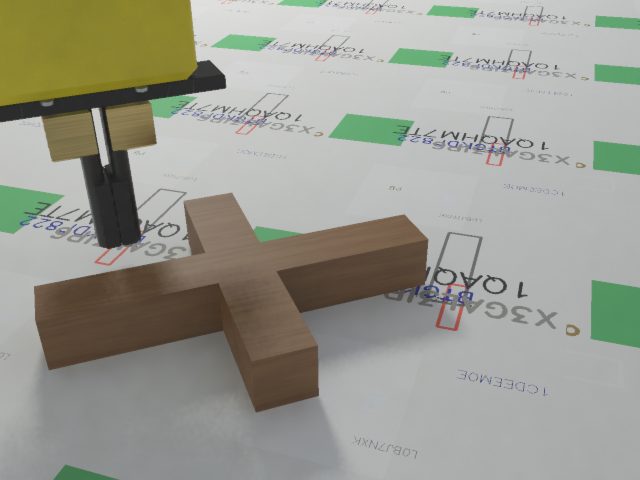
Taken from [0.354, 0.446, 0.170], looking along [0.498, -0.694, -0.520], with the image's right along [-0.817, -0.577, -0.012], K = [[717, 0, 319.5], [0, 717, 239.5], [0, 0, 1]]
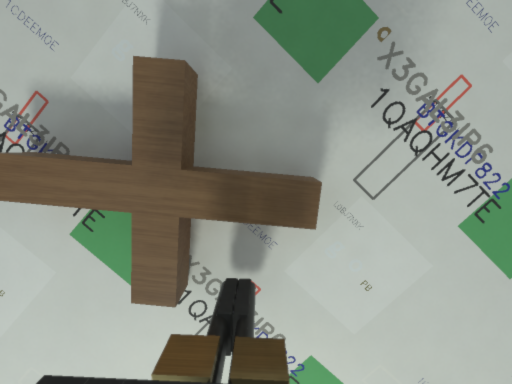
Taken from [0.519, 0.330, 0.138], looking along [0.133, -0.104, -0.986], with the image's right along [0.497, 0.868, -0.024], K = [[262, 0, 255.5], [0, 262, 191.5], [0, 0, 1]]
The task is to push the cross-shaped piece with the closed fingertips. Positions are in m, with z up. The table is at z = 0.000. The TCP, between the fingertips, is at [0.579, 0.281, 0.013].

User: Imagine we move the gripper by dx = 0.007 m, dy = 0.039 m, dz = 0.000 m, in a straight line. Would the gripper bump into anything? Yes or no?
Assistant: No

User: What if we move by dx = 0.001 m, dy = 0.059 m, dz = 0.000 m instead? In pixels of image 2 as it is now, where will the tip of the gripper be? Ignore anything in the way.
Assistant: [340, 244]

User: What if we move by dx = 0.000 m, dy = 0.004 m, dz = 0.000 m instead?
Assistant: [244, 292]
